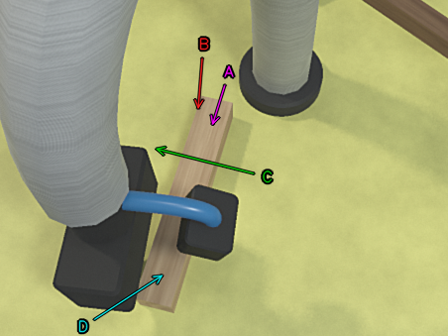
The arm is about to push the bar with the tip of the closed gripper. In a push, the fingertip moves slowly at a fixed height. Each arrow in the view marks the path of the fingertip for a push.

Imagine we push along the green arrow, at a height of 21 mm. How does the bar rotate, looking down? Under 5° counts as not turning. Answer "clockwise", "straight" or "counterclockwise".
counterclockwise
